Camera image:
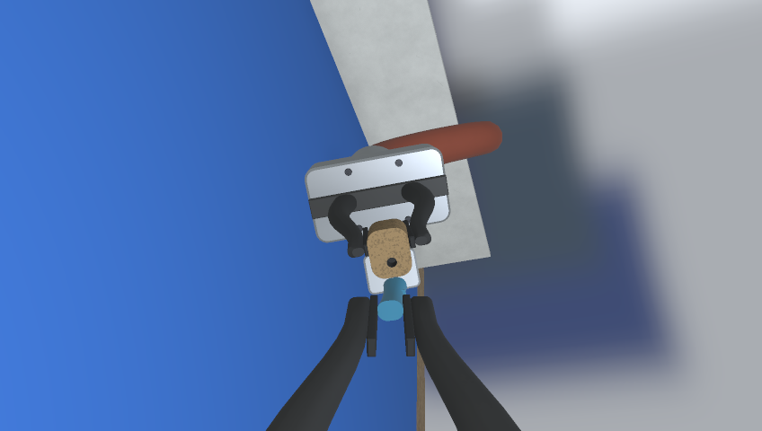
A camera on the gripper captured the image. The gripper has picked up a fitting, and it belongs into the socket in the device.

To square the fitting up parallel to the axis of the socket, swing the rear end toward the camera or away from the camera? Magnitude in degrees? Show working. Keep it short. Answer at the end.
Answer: Tip at (396, 280)
20 mm back along its center line: (391, 302)
If it were straight, that would be at (397, 302)
The difference has a component of 0.3 px toward the camera
At about 2.83 px/mm, that's 0.3 / 2.83 = 0.1 mm
Its rear end leans asin(0.1 / 20) = 0° that way
So: 0°

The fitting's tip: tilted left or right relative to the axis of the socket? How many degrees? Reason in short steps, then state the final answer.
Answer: Tip at (396, 280)
20 mm back along its center line: (391, 302)
If it were straight, that would be at (397, 302)
The difference has a component of 5.4 px left
At about 3.03 px/mm, that's 5.4 / 3.03 = 1.8 mm
Its rear end leans asin(1.8 / 20) = 5° that way, so its tip points right
So: Right, 5°
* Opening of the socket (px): (391, 262)
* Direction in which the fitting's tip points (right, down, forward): [0.10, -0.22, 0.97]
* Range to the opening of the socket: 20.1 cm
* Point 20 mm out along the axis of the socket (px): (392, 279)
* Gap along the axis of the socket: 21.1 mm
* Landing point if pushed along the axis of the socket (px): (395, 262)
